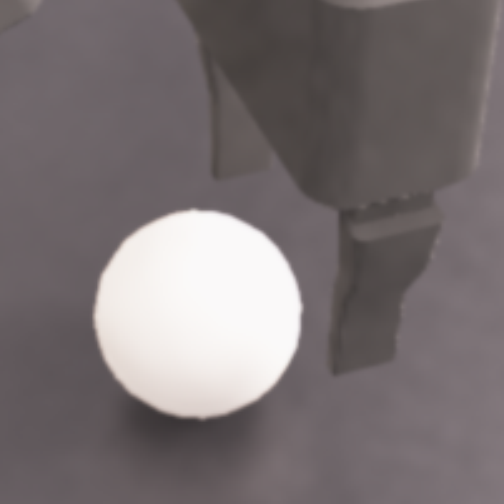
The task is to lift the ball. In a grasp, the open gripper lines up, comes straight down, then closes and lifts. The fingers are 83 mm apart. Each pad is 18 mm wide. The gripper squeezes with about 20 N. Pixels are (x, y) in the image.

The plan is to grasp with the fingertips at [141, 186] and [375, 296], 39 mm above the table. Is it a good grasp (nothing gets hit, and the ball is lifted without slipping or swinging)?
No.
